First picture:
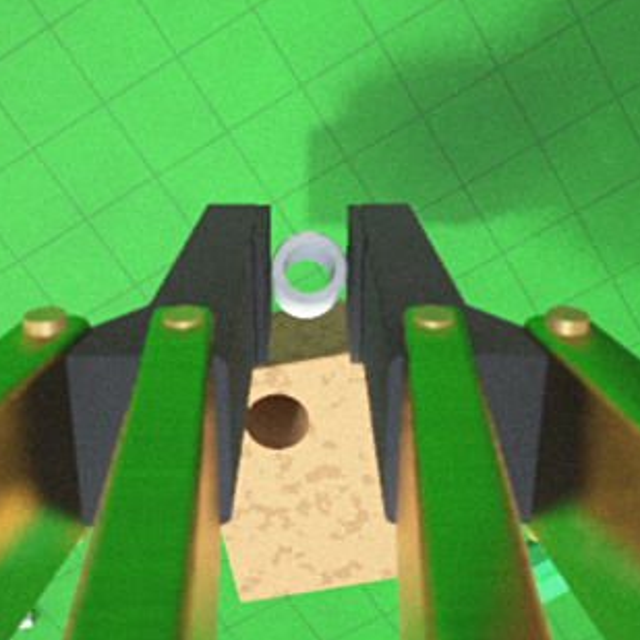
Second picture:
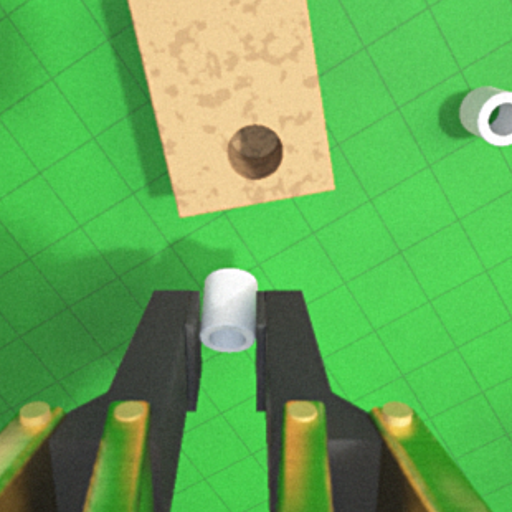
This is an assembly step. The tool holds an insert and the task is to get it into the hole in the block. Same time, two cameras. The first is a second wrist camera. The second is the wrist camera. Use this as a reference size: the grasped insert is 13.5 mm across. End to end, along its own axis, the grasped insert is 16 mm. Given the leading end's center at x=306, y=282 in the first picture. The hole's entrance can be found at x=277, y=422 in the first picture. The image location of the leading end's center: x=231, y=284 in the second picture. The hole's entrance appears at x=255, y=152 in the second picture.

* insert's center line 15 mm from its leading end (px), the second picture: x=227, y=335
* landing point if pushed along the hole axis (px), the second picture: x=231, y=279

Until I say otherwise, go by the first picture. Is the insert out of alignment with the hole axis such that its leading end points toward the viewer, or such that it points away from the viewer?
away

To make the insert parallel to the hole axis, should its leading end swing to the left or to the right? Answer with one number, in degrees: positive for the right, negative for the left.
1
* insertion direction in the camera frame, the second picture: [0.00, -0.33, 0.94]

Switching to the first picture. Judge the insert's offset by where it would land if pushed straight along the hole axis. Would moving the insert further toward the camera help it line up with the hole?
No

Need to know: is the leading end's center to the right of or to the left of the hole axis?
right

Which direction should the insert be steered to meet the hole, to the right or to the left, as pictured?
It should be steered to the left.
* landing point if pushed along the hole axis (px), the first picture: x=306, y=275
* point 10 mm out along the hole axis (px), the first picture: x=275, y=449
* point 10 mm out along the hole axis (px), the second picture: x=255, y=161
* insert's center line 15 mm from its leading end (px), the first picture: x=309, y=269
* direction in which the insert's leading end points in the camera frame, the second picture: [0.04, -0.78, 0.63]
